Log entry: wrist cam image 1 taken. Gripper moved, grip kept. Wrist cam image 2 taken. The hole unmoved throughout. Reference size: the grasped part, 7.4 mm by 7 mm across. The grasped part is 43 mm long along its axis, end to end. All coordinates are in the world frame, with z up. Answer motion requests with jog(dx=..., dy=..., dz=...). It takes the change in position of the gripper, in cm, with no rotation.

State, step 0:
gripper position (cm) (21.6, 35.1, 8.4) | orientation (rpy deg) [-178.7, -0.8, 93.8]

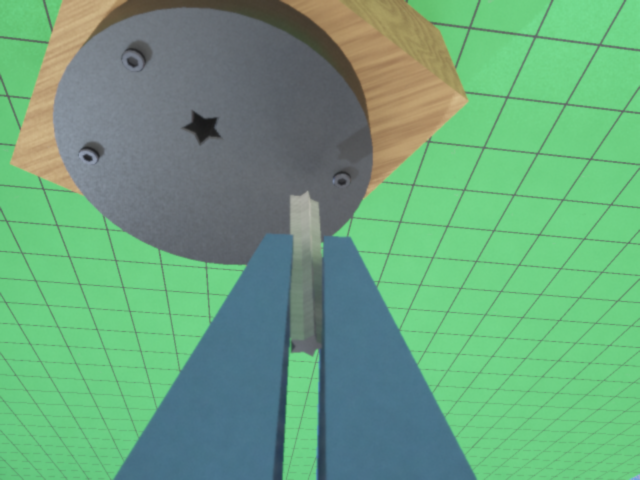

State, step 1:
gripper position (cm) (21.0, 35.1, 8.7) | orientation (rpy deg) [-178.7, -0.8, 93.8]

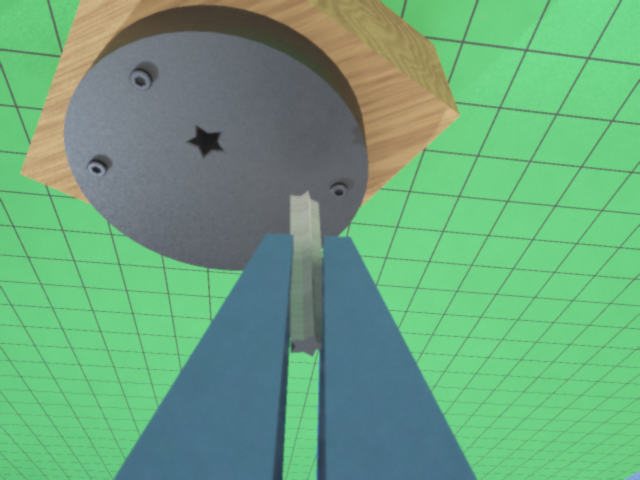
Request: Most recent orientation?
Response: [-178.7, -0.8, 93.8]
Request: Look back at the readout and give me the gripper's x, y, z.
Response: (21.0, 35.1, 8.7)
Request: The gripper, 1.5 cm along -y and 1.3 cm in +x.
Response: jog(dx=1.3, dy=-1.5, dz=0.0)
